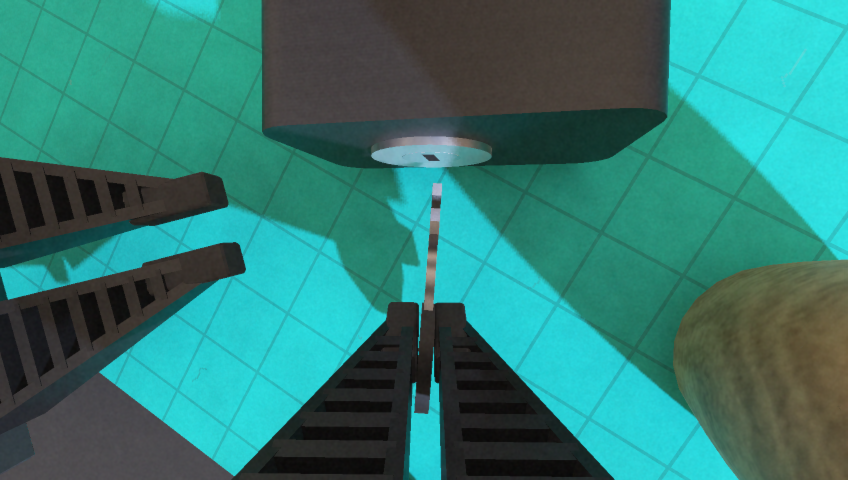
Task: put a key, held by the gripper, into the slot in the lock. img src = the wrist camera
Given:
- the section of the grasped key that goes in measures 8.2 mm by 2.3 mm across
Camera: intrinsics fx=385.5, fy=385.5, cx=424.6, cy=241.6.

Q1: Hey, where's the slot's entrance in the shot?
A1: (431, 157)
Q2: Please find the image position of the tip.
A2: (437, 183)
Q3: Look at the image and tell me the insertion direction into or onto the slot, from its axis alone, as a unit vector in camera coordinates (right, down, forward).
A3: [0.01, -1.00, -0.03]
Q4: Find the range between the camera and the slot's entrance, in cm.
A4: 9.6 cm
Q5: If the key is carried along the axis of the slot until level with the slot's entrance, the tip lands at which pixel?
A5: (437, 158)
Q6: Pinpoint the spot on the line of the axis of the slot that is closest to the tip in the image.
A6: (431, 183)
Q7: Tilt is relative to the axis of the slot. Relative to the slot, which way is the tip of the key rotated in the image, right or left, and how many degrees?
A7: Right, 4 degrees
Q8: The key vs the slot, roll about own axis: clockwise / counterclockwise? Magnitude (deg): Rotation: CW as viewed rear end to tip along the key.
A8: 11° clockwise
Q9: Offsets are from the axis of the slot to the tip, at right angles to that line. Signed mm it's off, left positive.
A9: -2 mm
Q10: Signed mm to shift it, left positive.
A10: 2 mm
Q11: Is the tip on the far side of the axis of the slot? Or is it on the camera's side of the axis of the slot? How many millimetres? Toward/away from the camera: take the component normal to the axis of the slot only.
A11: 1 mm to the far side
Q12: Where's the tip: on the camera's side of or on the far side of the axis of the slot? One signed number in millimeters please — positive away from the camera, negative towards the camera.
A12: +1
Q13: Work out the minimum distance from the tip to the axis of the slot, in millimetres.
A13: 2
